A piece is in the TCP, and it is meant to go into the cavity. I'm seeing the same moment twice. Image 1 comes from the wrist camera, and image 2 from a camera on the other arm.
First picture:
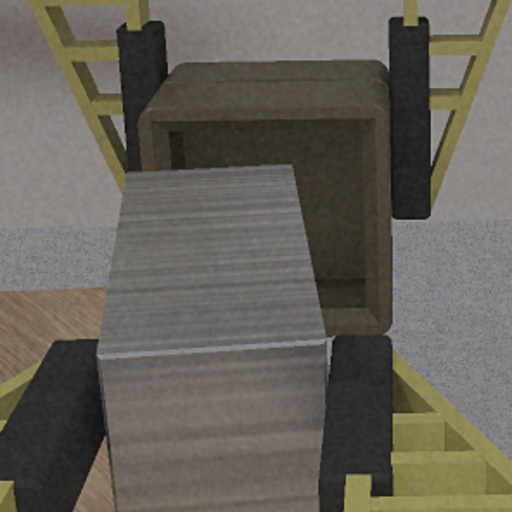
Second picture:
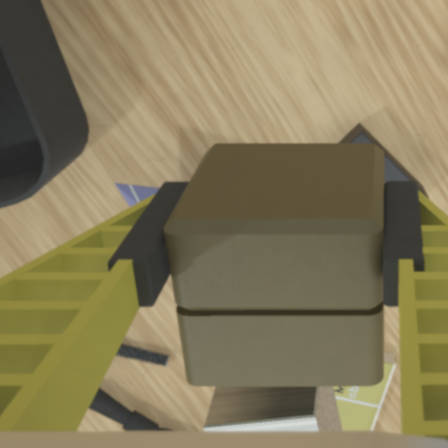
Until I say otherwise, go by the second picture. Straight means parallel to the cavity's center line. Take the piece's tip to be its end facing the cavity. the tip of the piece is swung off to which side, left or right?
left
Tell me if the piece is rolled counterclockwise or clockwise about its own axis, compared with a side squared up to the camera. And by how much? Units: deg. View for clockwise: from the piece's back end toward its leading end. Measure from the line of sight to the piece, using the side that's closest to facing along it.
counterclockwise, 18 deg
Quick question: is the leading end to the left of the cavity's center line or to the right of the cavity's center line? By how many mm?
left, 6 mm
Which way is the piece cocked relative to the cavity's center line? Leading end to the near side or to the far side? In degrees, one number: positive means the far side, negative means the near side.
-1
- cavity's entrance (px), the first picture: [269, 226]
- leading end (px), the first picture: [215, 244]
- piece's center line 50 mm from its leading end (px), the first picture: [219, 415]
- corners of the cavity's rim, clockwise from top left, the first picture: [166, 135], [361, 131], [366, 312], [181, 315]
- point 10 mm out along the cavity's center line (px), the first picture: [263, 248]
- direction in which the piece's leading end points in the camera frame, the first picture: [-0.14, -0.41, 0.90]
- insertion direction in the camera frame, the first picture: [-0.01, -0.38, 0.92]
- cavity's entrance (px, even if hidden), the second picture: [294, 327]
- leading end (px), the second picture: [266, 381]
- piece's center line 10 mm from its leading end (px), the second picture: [276, 417]
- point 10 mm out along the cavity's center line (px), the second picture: [297, 367]
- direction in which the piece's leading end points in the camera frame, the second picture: [-0.12, -0.88, -0.47]
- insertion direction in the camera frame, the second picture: [0.00, -0.90, -0.44]
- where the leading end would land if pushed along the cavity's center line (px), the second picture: [262, 332]
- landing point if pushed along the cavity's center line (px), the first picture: [225, 216]
